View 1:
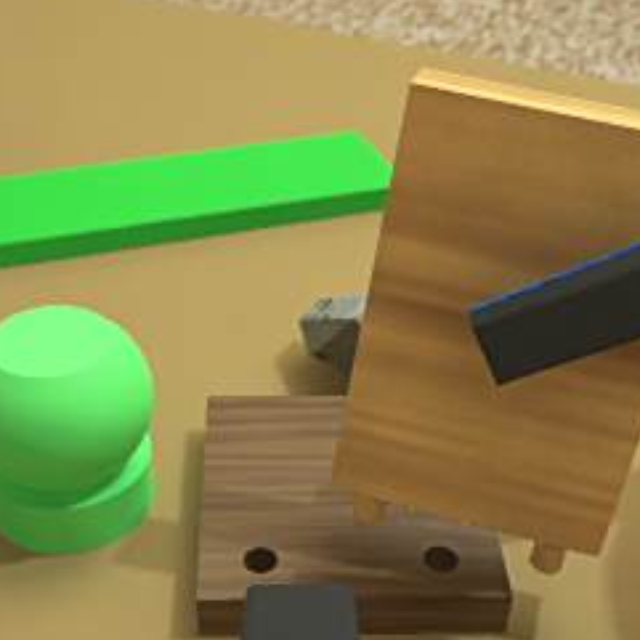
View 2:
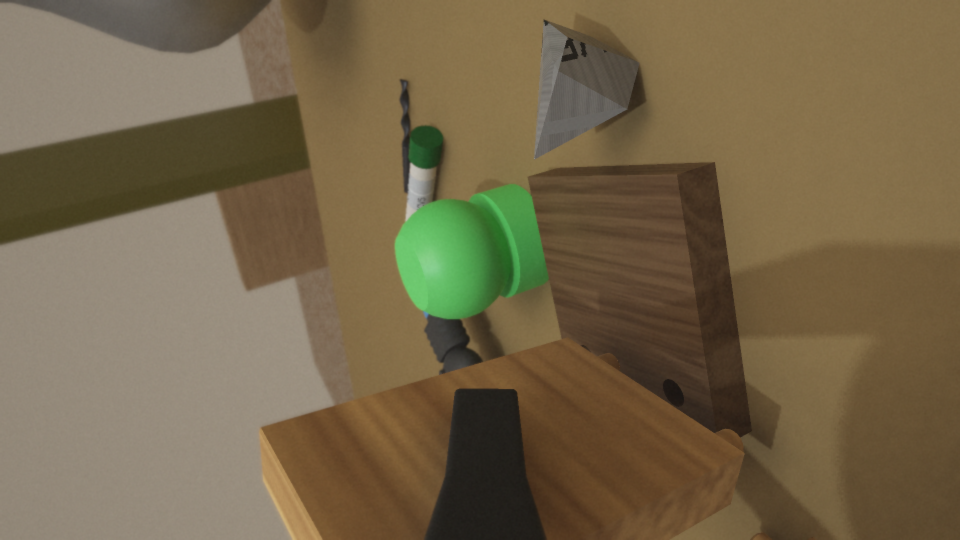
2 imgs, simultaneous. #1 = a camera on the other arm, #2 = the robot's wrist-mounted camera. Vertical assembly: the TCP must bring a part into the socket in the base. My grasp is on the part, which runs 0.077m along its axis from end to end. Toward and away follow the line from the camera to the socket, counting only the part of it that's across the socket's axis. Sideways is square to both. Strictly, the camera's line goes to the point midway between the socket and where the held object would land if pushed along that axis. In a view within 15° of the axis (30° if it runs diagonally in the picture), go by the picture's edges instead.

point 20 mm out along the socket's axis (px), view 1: (357, 474)
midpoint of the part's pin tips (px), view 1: (453, 543)
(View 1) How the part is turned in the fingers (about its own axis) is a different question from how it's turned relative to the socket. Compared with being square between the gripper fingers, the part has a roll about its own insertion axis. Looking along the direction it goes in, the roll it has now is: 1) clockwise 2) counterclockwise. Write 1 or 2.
1
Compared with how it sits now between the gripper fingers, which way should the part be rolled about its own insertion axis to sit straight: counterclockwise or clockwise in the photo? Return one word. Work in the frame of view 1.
counterclockwise
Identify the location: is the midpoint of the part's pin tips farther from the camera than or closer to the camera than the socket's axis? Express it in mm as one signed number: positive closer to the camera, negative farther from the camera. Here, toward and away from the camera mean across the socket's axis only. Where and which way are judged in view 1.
-4
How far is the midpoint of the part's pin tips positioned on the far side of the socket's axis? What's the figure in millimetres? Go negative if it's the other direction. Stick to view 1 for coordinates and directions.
4
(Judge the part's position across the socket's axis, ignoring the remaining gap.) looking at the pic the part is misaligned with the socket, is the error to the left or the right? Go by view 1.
to the right
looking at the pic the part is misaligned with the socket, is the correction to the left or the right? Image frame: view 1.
to the left
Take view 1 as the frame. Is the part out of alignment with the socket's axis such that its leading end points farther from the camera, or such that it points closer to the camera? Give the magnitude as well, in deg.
closer, 11°
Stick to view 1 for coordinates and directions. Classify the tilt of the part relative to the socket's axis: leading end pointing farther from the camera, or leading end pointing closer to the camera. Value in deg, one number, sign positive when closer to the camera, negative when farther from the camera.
11
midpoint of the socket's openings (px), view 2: (625, 372)
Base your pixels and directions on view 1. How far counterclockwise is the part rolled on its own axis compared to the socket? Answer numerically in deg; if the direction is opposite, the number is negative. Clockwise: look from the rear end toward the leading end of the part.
-16
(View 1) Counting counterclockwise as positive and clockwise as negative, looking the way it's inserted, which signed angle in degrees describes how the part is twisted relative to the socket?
-16°
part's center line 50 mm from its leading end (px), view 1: (525, 281)
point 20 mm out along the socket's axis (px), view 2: (555, 405)
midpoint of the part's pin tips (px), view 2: (667, 399)
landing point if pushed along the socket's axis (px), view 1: (451, 556)
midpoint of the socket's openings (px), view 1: (351, 559)
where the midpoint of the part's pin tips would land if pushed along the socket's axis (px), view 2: (679, 393)
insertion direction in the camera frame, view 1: [-0.02, 0.79, 0.61]
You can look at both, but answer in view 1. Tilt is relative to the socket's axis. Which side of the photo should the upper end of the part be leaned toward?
The left.
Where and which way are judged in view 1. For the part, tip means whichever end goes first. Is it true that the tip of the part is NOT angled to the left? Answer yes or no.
no
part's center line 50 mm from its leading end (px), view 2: (466, 481)
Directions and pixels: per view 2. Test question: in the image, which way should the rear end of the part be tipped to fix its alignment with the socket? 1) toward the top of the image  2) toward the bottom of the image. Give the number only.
2
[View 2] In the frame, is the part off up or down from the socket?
down
